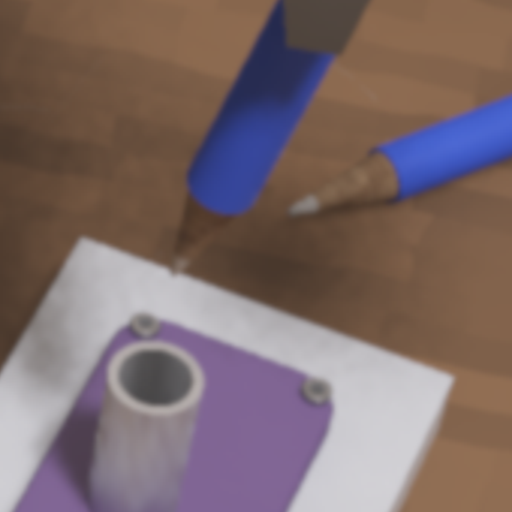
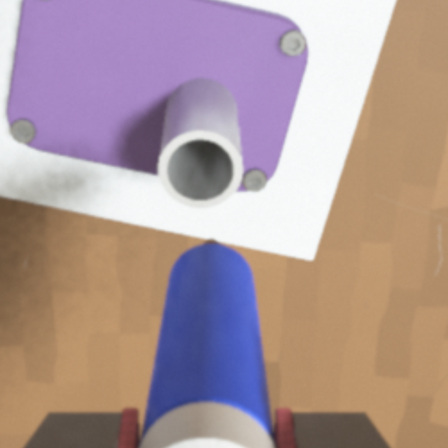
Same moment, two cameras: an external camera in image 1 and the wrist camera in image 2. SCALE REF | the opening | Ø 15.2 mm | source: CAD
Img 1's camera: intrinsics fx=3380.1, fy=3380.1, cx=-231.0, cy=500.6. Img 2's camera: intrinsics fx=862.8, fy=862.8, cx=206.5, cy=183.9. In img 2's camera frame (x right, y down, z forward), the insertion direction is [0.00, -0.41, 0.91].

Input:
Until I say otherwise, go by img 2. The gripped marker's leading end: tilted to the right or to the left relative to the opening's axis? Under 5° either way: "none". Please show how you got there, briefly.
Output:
Leading end at [212, 240]
50 mm back along its center line: [209, 340]
If it were straight, that would be at [213, 410]
The difference has a component of 4.5 px to the left
At about 7.41 px/mm, that's 4.5 / 7.41 = 0.6 mm
Its tail end leans asin(0.6 / 50) = 1° that way, so its leading end points to the right
=> none

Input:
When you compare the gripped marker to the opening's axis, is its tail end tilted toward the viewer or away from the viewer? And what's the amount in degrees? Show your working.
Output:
If it were straight, the gripped marker would be seen about 28° from end-on
It's seen about 15° from end-on
Its tail end leans 28 - 15 = 13° toward the viewer, so its leading end points away from the viewer
=> 13° toward
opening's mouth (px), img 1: [155, 377]
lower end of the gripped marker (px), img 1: [173, 274]
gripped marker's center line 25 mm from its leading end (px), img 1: [218, 189]
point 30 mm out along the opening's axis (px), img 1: [175, 276]
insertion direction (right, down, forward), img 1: [-0.04, 0.62, 0.79]
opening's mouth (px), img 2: [200, 170]
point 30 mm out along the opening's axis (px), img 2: [199, 231]
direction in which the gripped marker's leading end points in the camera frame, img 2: [0.01, -0.20, 0.98]
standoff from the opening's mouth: 33.0 mm
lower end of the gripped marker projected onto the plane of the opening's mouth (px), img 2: [211, 172]
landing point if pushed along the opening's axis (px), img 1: [151, 386]

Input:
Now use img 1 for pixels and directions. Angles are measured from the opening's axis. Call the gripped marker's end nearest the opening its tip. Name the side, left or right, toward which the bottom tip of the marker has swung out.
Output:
left

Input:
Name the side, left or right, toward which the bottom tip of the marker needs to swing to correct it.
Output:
right
